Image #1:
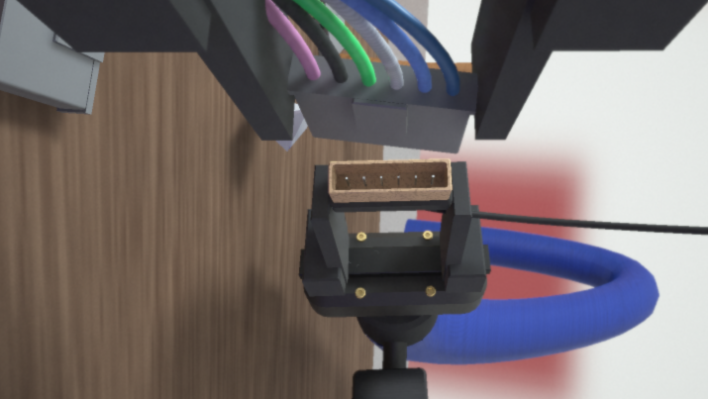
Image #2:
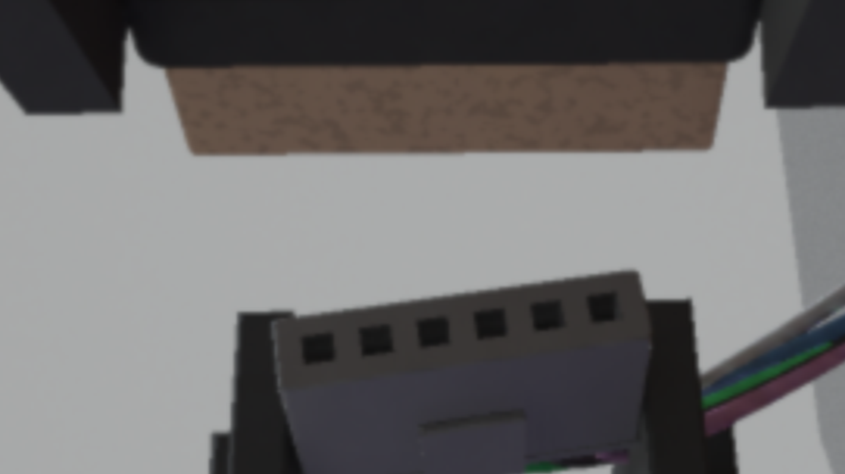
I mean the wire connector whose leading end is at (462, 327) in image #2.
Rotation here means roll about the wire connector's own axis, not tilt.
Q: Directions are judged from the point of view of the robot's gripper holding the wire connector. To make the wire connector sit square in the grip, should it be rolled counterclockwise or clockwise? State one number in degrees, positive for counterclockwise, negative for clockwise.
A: 7.2
